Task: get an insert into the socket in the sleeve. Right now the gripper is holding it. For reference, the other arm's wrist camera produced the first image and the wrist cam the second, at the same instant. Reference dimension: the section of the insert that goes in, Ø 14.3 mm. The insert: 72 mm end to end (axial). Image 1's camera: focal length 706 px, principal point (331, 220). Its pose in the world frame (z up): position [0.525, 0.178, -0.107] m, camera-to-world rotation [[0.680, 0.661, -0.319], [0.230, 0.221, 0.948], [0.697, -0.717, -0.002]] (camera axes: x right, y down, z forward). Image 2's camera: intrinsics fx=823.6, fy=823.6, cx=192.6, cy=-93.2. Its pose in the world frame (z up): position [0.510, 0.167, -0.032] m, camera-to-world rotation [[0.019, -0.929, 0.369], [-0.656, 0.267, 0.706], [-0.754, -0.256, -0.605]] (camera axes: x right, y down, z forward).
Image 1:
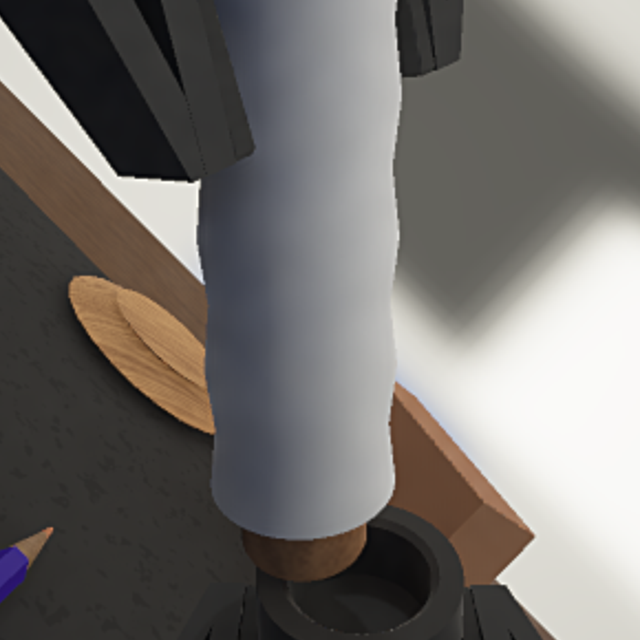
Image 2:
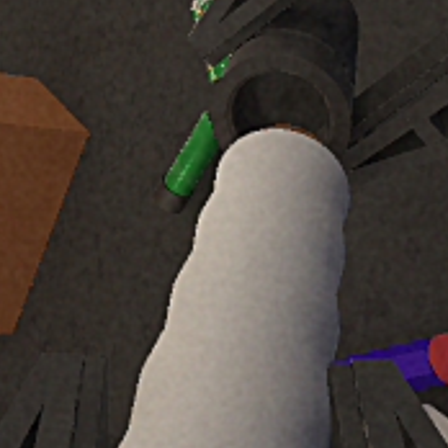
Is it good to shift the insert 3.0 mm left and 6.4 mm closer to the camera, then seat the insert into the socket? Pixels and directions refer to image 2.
Yes. It's already straight, so go ahead.
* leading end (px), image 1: (304, 536)
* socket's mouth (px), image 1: (359, 568)
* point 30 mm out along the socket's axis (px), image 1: (360, 317)
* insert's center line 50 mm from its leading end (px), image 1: (295, 99)
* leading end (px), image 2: (287, 163)
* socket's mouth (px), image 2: (279, 119)
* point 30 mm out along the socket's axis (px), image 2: (250, 228)
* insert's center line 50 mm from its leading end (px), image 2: (233, 409)
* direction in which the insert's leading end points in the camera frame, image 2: [0.22, -0.22, 0.95]
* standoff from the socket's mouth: 1.3 mm
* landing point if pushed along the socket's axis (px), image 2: (288, 159)
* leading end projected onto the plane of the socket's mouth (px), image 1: (304, 546)
